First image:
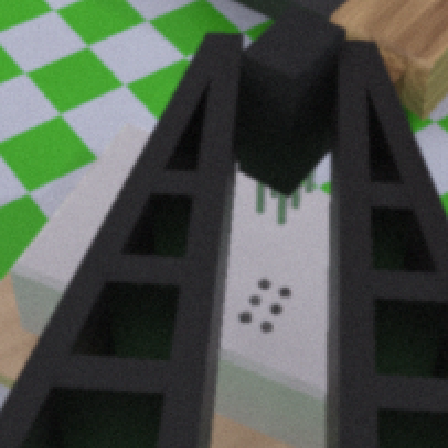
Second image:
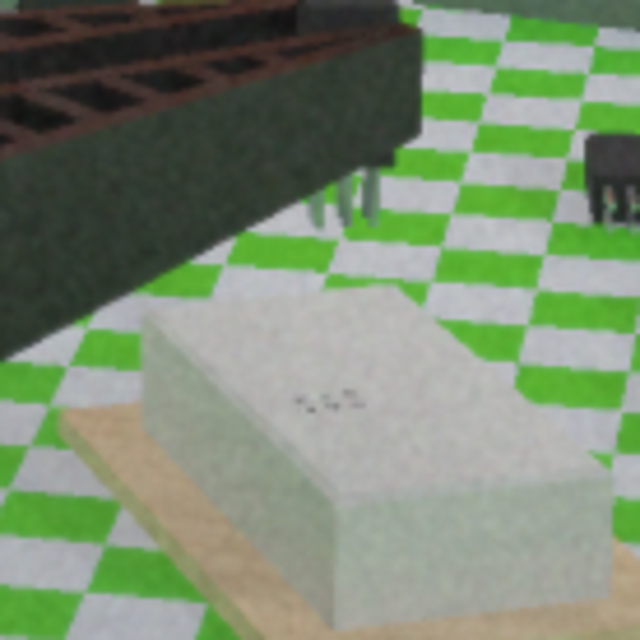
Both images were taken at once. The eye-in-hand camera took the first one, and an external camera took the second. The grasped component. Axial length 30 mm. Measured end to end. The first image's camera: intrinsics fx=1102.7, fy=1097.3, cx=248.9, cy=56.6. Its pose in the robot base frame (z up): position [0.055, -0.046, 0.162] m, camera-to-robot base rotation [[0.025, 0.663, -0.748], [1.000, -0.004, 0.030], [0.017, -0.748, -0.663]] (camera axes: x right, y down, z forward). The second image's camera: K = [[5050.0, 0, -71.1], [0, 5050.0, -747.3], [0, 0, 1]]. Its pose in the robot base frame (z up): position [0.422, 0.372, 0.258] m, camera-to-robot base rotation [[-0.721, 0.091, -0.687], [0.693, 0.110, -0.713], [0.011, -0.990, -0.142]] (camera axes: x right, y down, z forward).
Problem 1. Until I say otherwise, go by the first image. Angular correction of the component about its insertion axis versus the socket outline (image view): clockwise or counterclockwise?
counterclockwise
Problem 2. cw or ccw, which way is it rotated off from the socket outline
cw
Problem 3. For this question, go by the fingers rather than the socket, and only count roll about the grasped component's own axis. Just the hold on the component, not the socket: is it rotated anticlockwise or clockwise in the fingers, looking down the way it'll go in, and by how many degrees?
Clockwise, 31°
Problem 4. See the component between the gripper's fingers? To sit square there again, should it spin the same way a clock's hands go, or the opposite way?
It should spin the opposite way to a clock's hands, by 31°.
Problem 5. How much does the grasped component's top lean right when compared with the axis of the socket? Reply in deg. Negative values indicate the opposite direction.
0
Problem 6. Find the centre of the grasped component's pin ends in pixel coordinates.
(284, 199)
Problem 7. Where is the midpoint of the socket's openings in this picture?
(265, 304)
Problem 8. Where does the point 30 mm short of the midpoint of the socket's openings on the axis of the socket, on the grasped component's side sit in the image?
(271, 172)
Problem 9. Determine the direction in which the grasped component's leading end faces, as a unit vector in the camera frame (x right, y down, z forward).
[-0.02, 0.75, 0.66]
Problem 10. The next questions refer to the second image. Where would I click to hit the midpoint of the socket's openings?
(327, 401)
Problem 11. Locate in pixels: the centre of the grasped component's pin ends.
(343, 221)
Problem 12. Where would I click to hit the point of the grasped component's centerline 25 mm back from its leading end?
(347, 31)
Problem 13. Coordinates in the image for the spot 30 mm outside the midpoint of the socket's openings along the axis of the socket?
(332, 176)
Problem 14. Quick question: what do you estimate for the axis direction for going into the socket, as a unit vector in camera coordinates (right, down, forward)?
[-0.01, 0.99, 0.14]
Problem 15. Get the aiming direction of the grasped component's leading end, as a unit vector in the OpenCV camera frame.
[-0.01, 0.99, 0.14]
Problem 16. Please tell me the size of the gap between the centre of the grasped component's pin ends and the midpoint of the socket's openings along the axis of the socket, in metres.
0.0245 m
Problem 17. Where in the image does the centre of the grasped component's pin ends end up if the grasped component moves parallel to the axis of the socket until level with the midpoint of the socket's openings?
(339, 405)
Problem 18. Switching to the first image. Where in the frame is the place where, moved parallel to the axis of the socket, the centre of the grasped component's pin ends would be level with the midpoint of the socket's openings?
(278, 304)
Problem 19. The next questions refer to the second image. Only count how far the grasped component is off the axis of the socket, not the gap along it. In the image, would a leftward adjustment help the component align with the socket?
Yes
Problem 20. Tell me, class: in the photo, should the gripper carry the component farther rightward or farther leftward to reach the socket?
It should carry it farther leftward.
